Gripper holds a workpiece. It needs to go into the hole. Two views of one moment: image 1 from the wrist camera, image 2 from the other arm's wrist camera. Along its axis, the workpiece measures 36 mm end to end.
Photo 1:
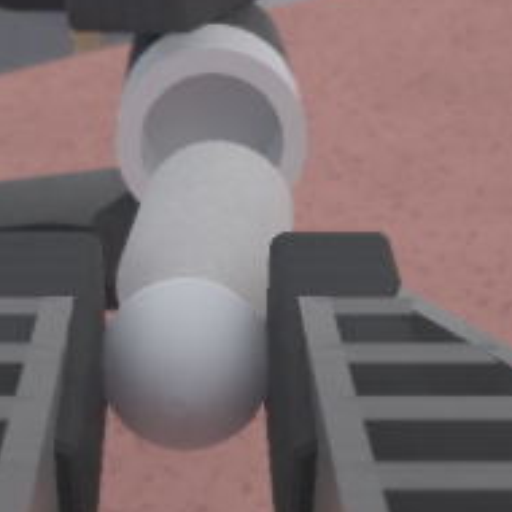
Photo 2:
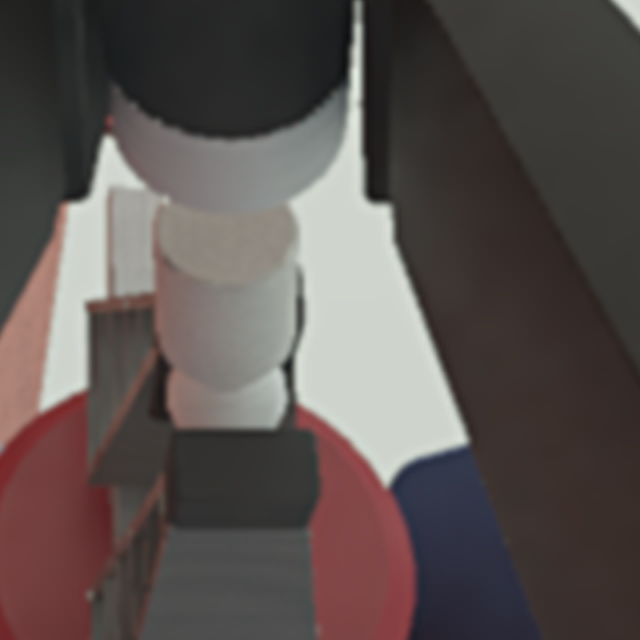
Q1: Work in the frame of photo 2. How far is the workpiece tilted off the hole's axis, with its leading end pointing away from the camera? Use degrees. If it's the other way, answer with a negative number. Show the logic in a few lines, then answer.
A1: Leading end at (225, 227)
30 mm back along its center line: (226, 396)
If it were straight, that would be at (226, 372)
The difference has a component of 25.1 px nearer to the camera
At about 8.26 px/mm, that's 25.1 / 8.26 = 3.0 mm
Its back end leans asin(3.0 / 30) = 6° that way, so its leading end points further from the camera
Answer: +6

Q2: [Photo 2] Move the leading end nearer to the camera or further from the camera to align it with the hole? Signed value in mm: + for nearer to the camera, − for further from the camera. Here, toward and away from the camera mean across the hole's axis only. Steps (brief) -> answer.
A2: Photo 2: leading end at (225, 227), hole at (228, 114)
Photo 1: leading end at (218, 211), hole at (211, 144)
Let g be the gap along the axis, d the offset away from photo 2's camera, and s the offset to the right in photo 2
s ≈ -0.3 mm
In photo 2 it looks 10.7 mm out along the axis: 0.58 g - 0.82 d = 10.7
In photo 1 it looks 0.2 mm across the axis (right is positive): 1.0 d + 0.02 s = 0.2
Solving: g = 18.7 mm, d = 0.2 mm
Answer: +0.2
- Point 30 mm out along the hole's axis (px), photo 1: (218, 256)
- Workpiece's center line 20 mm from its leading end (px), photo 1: (198, 305)
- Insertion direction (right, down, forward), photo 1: [0.00, -0.48, 0.88]
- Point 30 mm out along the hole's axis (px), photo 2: (228, 287)
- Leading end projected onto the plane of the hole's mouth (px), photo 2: (225, 111)
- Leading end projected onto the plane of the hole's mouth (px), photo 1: (214, 146)
